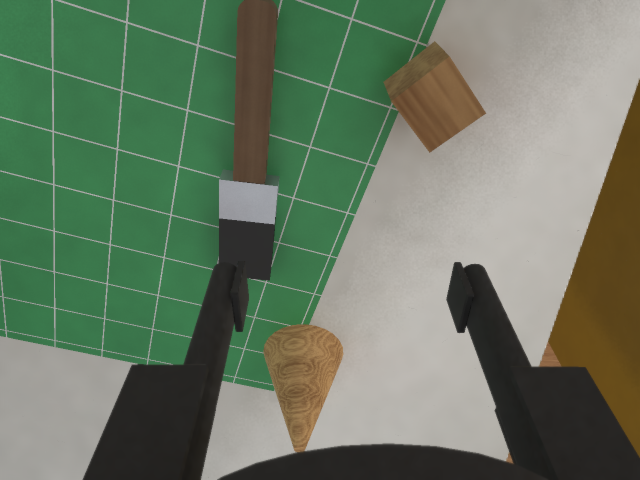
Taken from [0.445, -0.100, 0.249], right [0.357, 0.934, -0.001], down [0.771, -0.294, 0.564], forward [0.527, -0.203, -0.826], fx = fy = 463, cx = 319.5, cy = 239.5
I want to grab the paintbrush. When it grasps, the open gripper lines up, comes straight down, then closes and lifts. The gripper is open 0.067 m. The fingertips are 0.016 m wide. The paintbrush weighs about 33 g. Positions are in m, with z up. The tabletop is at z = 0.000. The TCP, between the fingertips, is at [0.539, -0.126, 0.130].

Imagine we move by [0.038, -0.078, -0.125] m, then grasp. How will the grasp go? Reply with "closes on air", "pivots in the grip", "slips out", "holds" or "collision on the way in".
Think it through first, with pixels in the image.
Open fingertips: [189, 230] and [295, 231]
Their height above the table: 0.004 m
Way in: clear.
The fingers overlap it by 0.008 m from their tips.
Width at the pads: 0.035 m
Once gripped, the pads press on it about 10° from head-on.
Weight: about 33 g
Center of mass: [250, 176], 0.040 m horizontally from the middle of where it's gripped
The pads can hold that.
Answer: holds

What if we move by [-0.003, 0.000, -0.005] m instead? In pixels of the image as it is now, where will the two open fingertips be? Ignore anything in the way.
[245, 263] and [444, 264]

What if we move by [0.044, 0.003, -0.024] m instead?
[307, 316] and [466, 317]

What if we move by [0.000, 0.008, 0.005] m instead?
[267, 281] and [478, 282]

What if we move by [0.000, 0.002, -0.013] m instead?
[257, 254] and [447, 255]
